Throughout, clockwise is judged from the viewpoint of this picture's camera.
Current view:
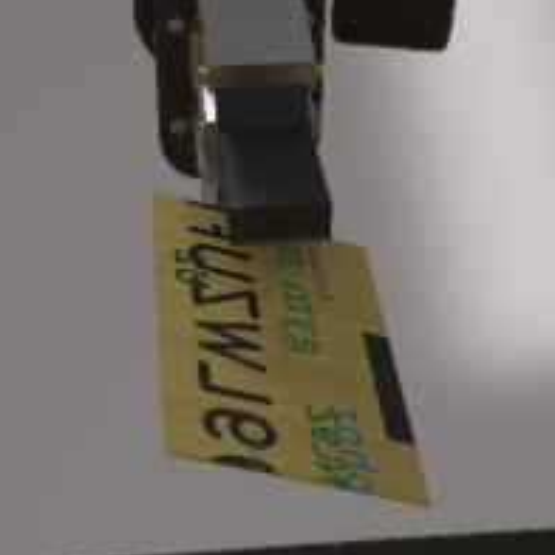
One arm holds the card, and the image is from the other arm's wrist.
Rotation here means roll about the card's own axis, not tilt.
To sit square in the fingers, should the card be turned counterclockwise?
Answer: yes
